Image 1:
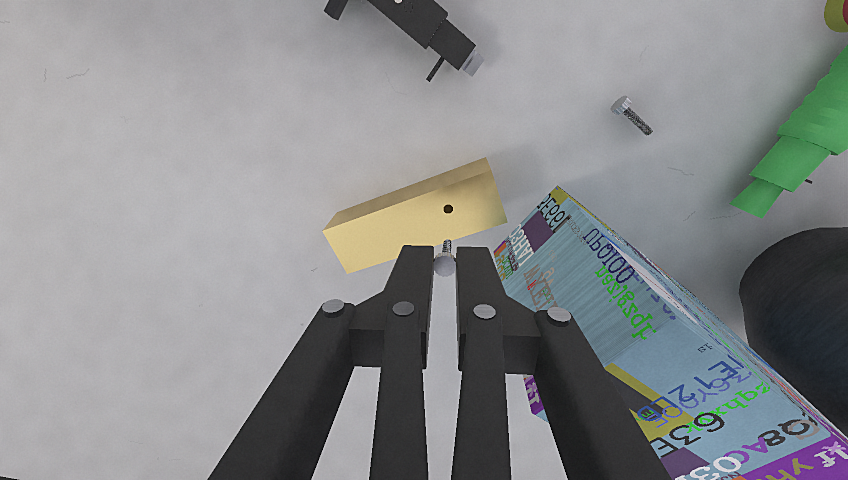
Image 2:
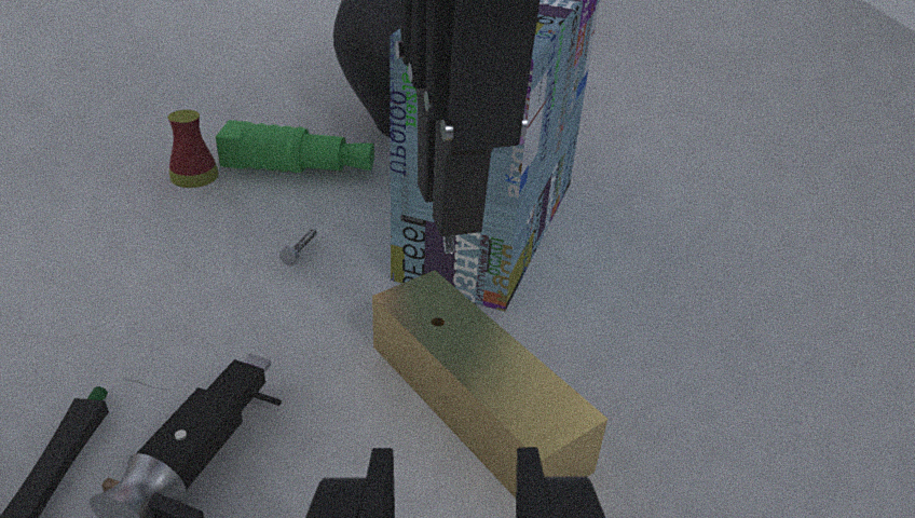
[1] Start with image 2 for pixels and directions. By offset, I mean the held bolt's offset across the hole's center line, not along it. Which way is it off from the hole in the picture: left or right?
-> Right
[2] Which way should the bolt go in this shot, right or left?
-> It should go left.
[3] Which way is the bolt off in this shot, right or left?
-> It's off to the right.
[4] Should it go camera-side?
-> Yes.
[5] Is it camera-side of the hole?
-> No.
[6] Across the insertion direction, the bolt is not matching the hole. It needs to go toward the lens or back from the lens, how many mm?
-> Toward the lens, 0.7 mm.
